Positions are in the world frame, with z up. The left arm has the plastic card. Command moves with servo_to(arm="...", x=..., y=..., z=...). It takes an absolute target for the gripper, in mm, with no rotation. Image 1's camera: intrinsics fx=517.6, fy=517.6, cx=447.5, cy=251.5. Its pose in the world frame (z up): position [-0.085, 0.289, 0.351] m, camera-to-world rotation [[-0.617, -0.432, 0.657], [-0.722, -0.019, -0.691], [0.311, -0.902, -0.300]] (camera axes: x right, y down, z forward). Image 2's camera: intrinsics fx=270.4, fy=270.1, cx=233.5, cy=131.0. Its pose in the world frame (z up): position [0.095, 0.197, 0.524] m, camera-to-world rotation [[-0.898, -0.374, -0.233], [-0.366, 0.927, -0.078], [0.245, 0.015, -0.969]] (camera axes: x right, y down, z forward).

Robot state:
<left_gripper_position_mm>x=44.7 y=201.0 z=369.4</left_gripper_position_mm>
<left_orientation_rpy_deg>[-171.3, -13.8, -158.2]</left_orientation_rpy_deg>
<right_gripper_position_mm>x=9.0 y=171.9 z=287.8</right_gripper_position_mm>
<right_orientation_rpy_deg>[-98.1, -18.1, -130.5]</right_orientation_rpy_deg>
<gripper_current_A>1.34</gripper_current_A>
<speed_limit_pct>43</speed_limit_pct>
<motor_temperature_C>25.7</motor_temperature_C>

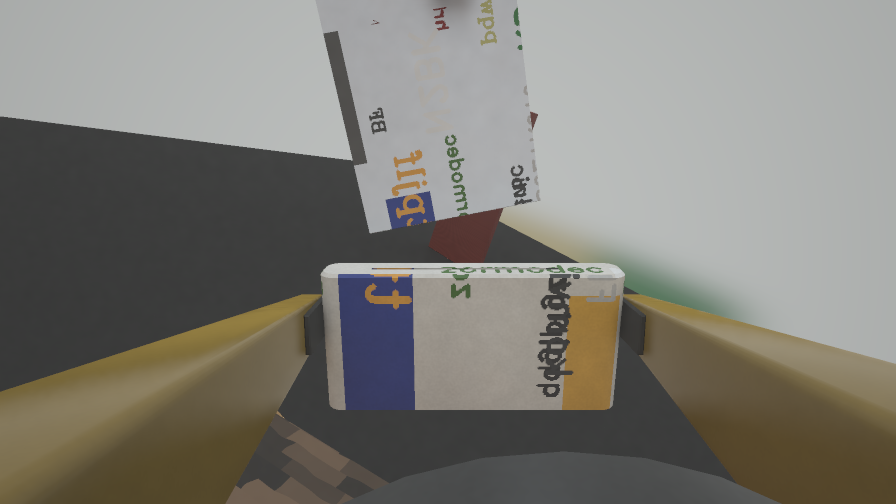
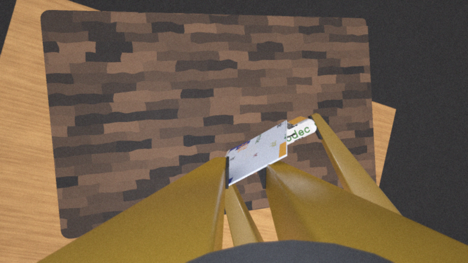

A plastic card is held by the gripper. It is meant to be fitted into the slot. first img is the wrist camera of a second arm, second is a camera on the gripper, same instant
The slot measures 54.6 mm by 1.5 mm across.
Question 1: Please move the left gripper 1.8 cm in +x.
servo_to(arm="left", x=62.7, y=201.0, z=369.4)
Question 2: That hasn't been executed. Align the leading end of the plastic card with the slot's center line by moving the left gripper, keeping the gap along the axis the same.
servo_to(arm="left", x=33.0, y=208.0, z=370.9)
